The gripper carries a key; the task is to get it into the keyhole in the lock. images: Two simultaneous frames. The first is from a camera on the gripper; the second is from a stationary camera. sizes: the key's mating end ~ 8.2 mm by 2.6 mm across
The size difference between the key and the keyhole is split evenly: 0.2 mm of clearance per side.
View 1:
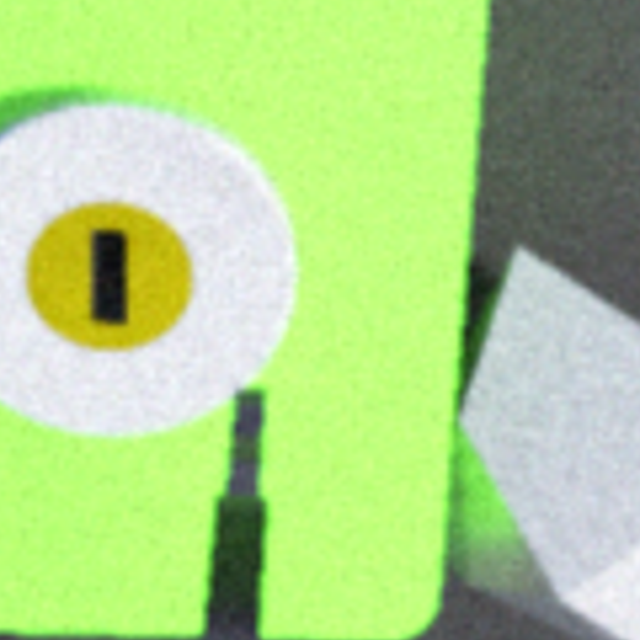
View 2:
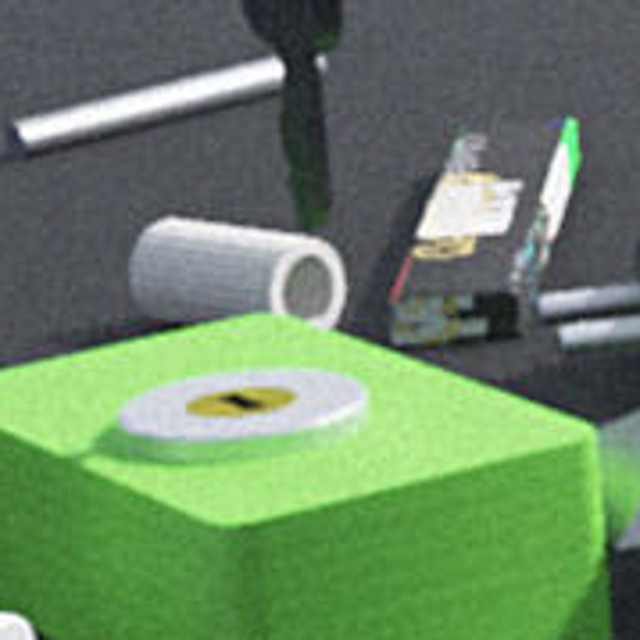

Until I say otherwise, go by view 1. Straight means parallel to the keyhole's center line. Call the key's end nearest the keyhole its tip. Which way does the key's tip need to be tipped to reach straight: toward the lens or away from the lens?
Away from the lens, by 3.9°.

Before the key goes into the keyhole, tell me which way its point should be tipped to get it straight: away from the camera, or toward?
Away

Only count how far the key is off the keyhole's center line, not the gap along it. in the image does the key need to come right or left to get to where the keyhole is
left
